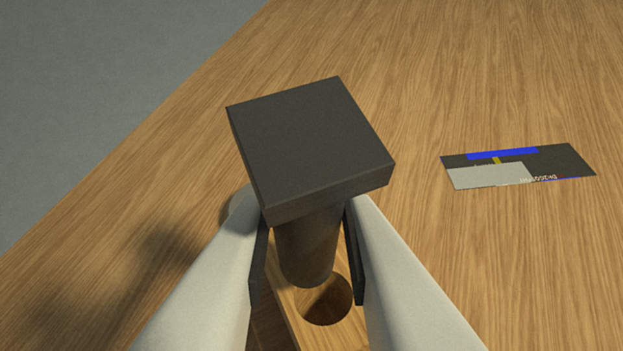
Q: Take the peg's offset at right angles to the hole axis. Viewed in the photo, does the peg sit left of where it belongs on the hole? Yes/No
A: Yes
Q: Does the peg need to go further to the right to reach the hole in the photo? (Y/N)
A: Y
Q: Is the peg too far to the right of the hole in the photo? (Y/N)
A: N
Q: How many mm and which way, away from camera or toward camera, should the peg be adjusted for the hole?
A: 5.2 mm toward the camera.
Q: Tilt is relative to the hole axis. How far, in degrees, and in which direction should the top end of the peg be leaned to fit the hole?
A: 3° to the left
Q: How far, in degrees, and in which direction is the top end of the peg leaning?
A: 3° to the right
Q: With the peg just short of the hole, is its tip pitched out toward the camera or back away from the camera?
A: Back away from the camera
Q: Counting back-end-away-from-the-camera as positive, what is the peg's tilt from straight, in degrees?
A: -11 degrees
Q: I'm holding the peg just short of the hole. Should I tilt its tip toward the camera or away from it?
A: Toward the camera.
